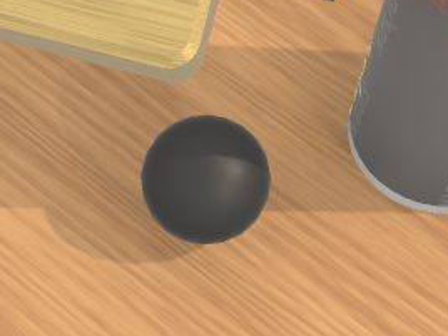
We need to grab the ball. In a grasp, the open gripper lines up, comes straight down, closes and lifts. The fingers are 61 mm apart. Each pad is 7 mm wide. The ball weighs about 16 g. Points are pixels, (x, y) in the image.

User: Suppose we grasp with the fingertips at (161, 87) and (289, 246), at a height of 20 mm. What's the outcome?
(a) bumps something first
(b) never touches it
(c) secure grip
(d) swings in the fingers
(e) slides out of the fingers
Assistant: c
